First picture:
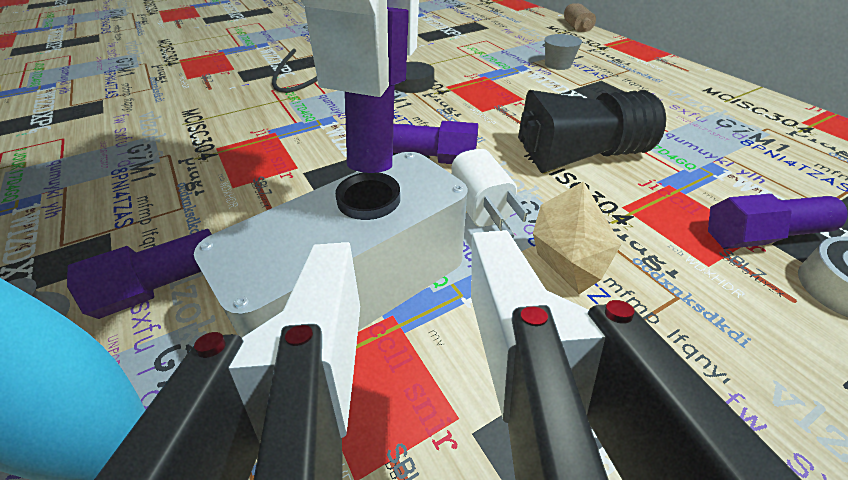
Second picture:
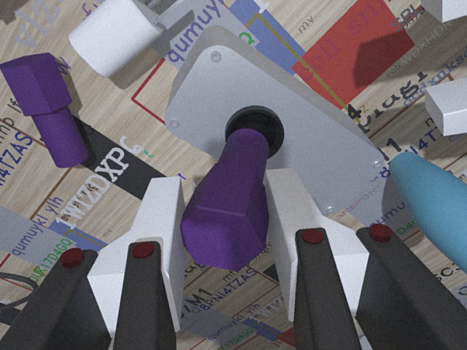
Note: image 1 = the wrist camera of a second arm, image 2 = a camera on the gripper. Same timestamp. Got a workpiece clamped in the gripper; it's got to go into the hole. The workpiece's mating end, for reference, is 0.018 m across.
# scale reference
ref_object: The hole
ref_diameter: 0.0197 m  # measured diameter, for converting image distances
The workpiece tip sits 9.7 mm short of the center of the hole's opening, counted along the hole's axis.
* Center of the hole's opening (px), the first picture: (367, 190)
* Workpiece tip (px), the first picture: (369, 164)
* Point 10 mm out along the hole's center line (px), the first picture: (365, 169)
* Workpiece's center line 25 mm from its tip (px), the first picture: (369, 99)
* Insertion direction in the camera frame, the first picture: [0.01, 0.72, 0.69]
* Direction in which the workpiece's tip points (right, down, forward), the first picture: [-0.06, 0.86, 0.51]
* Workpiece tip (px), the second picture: (247, 148)
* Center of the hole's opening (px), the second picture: (254, 137)
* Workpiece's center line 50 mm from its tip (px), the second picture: (222, 230)
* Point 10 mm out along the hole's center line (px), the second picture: (257, 148)
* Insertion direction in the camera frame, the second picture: [-0.07, -0.56, 0.83]
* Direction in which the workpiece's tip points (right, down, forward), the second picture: [0.18, -0.54, 0.82]
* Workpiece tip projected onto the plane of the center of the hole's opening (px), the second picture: (245, 137)
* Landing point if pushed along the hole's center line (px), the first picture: (372, 184)
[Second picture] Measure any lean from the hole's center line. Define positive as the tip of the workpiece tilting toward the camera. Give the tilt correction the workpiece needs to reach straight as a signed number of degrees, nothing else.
4
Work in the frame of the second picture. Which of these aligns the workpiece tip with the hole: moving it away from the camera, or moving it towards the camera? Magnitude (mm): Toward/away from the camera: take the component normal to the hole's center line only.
Away, 1.1 mm
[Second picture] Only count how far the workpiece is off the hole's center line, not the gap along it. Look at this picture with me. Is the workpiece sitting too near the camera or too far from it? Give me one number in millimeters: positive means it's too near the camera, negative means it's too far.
+1.1 mm
